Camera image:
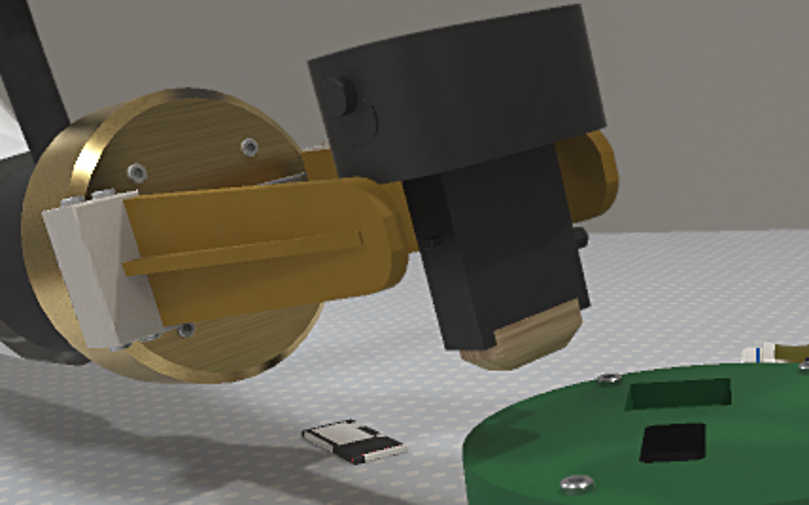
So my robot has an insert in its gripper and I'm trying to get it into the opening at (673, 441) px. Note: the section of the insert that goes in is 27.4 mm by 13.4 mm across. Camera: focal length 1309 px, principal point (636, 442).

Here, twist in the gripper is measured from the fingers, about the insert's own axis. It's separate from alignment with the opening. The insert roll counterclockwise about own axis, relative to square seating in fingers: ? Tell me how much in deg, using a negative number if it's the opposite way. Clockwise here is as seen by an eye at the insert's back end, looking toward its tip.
0

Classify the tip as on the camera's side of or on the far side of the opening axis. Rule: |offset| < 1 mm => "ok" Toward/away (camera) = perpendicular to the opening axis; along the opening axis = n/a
far side

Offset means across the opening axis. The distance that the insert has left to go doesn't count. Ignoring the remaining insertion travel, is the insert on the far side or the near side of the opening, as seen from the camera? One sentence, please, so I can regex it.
It is on the far side.

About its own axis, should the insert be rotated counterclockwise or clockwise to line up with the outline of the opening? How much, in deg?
counterclockwise, 38°

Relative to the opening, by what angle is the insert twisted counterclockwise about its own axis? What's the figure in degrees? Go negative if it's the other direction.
-38

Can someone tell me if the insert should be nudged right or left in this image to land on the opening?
It should be nudged right.

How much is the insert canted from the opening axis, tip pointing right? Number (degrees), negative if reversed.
+8

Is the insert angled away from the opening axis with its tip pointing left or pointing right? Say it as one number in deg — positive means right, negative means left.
+8

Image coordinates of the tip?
(527, 358)

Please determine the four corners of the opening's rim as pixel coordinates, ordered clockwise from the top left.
(645, 425), (706, 422), (705, 460), (638, 463)

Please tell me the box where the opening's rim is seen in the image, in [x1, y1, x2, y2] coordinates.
[638, 422, 706, 463]

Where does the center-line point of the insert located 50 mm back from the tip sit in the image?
(471, 129)

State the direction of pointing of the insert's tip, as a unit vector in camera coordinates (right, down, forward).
[0.21, 0.94, 0.28]

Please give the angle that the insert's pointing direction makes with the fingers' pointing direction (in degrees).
90°

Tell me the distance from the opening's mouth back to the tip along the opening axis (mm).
21 mm

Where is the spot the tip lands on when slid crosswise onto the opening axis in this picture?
(667, 349)

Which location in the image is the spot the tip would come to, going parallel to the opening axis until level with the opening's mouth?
(537, 449)
